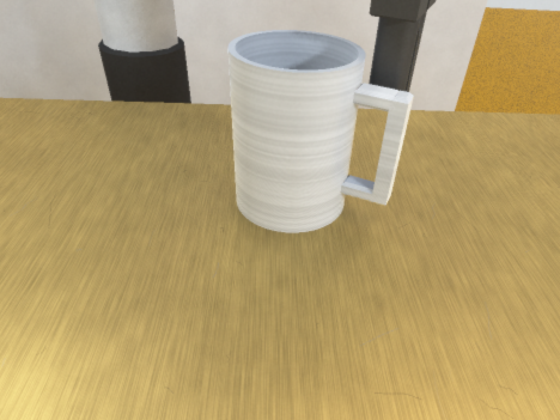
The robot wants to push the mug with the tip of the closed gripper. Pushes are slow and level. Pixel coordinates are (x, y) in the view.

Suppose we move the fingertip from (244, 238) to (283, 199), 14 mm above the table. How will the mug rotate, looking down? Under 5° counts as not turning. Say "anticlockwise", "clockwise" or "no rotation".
no rotation
